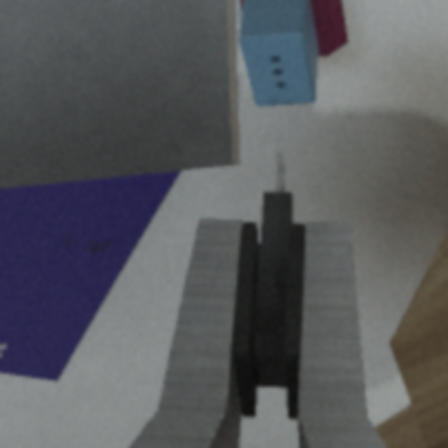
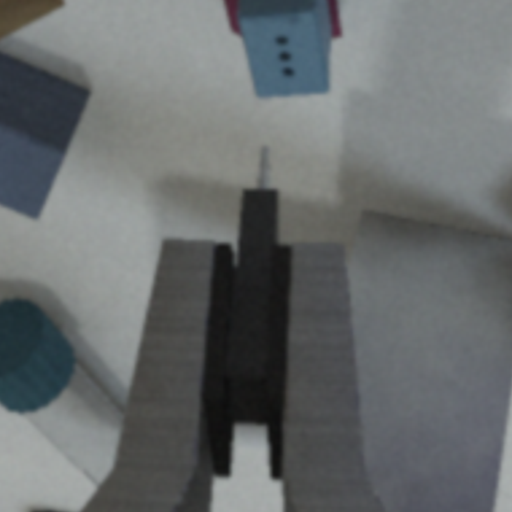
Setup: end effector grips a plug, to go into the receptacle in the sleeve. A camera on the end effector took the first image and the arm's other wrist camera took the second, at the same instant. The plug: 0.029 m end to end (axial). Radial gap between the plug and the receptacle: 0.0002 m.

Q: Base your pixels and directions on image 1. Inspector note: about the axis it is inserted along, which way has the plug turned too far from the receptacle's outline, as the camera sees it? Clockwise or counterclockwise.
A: clockwise
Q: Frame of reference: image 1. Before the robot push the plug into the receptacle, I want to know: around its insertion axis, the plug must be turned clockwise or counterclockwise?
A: Counterclockwise
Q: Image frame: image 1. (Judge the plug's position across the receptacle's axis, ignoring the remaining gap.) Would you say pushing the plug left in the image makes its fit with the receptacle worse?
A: No
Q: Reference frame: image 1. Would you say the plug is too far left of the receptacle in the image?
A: No
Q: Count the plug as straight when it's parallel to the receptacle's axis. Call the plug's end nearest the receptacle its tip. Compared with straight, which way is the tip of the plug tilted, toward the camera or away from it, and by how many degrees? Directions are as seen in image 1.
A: Toward the camera, 2°
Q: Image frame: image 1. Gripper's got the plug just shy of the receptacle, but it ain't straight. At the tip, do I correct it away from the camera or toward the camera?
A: Away
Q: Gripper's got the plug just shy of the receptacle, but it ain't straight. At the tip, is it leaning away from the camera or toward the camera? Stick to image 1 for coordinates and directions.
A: Toward
